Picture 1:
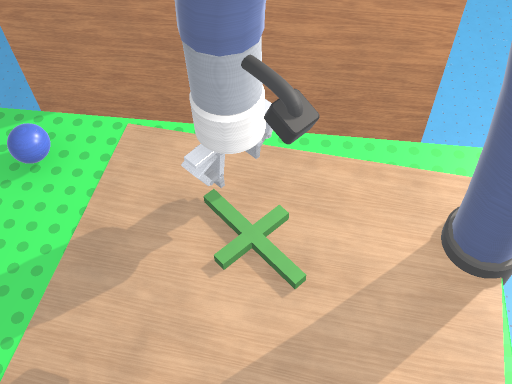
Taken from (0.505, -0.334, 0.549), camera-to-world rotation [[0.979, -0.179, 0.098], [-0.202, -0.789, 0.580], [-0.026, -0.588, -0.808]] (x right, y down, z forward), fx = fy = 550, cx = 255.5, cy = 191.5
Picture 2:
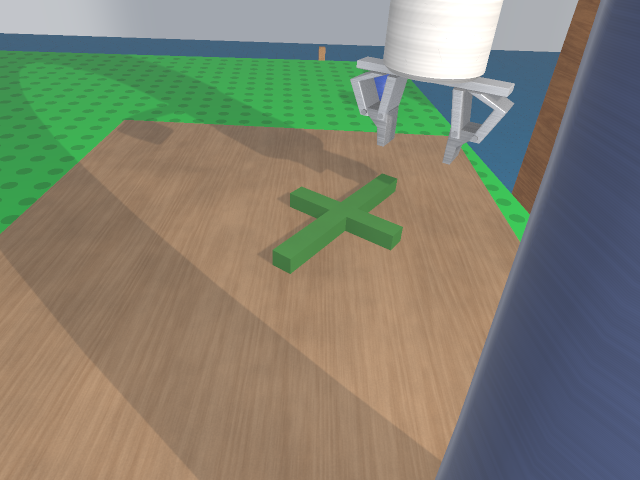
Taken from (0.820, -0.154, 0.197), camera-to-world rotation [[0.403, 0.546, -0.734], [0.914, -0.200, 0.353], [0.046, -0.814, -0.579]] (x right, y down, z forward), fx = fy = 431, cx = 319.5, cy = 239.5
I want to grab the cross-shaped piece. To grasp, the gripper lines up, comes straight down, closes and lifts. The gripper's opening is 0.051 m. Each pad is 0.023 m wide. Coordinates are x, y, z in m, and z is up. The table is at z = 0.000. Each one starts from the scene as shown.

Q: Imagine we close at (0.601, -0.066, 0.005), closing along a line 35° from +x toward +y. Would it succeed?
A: Yes.

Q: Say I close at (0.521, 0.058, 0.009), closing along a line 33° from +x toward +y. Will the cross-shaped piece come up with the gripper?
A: Yes

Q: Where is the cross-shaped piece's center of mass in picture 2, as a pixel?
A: (343, 216)

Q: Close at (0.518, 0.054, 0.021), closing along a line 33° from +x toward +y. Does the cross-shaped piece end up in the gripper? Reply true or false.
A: false

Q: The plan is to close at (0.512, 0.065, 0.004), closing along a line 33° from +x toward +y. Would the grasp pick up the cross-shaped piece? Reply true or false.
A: true

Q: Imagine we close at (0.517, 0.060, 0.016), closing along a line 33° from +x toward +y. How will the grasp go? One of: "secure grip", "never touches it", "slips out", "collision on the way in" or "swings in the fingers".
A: never touches it
